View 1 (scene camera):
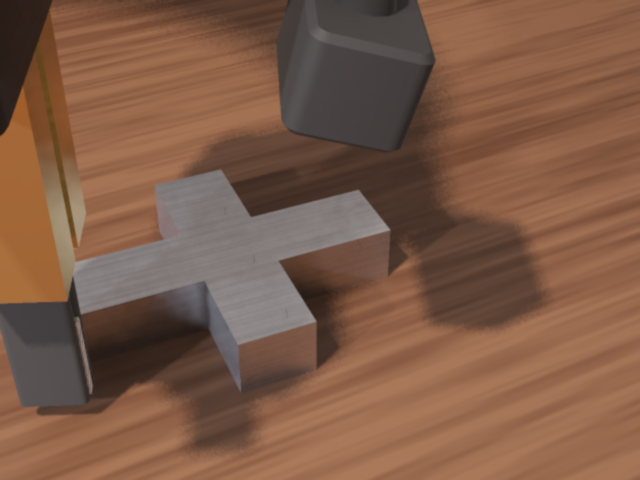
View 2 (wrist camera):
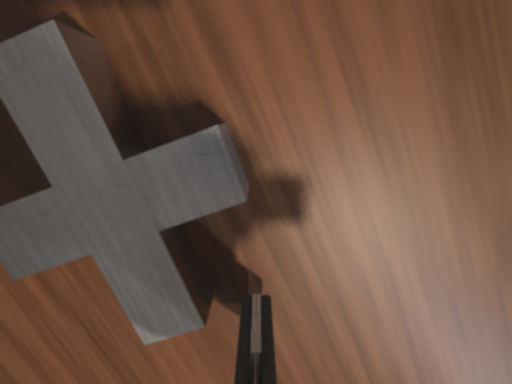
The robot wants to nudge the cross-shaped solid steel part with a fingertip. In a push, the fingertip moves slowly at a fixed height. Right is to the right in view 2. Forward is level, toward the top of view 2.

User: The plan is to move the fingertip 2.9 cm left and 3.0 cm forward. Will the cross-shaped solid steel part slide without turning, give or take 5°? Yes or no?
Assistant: No

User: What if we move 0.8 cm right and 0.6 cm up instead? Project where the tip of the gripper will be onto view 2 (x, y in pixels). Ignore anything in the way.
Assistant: (277, 326)

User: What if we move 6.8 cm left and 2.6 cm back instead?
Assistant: (87, 366)

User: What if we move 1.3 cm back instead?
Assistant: (256, 342)

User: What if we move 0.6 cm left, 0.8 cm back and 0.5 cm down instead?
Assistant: (242, 322)
